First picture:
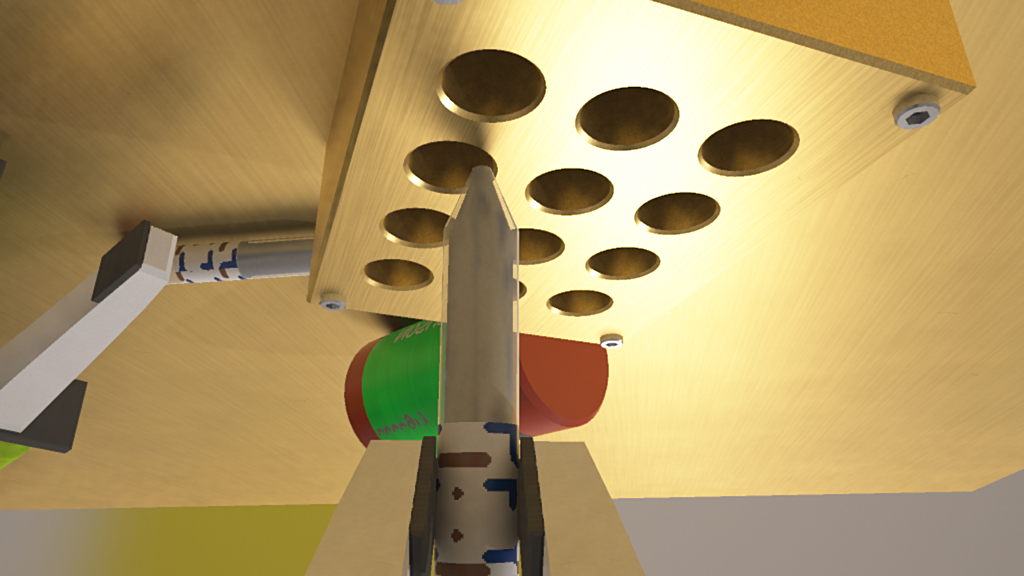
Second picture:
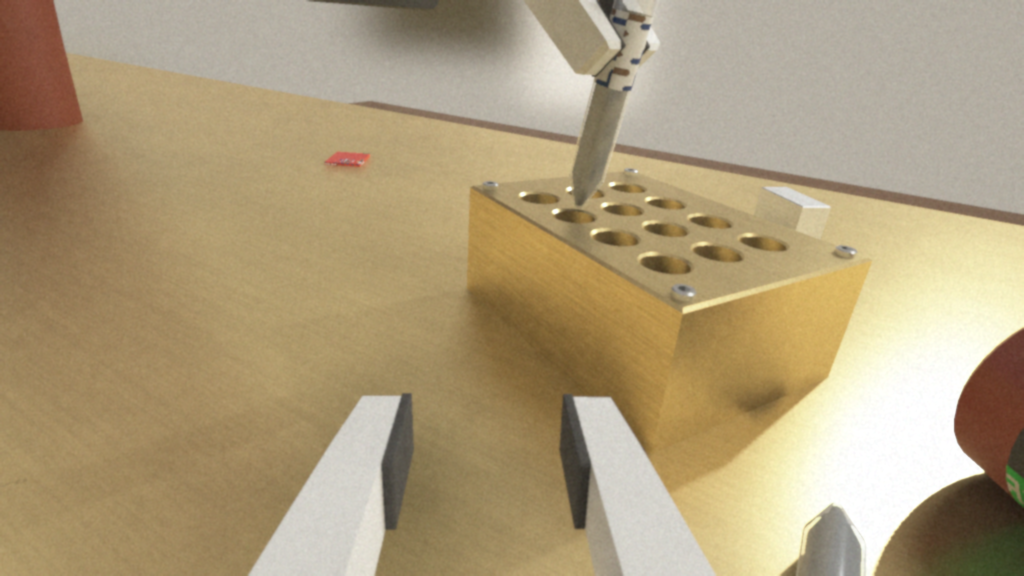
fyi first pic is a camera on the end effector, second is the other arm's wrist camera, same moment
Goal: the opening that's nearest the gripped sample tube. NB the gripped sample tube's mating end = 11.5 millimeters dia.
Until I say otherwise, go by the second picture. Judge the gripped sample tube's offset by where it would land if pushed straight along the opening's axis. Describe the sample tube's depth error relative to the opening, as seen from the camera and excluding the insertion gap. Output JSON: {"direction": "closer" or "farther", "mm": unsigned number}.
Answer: {"direction": "farther", "mm": 5}
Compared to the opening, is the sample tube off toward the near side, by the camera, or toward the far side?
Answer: Toward the far side, 5 mm.
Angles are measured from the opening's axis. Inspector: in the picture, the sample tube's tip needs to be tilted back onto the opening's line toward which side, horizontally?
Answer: Right
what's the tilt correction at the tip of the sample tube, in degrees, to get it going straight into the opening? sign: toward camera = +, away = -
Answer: +5.0°
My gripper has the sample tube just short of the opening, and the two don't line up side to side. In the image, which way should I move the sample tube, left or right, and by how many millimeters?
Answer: Left, 1 mm
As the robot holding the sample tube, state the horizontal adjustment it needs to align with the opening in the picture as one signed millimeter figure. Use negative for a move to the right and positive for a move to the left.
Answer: +1 mm
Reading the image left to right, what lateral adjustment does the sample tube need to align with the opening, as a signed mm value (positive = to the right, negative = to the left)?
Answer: -1 mm
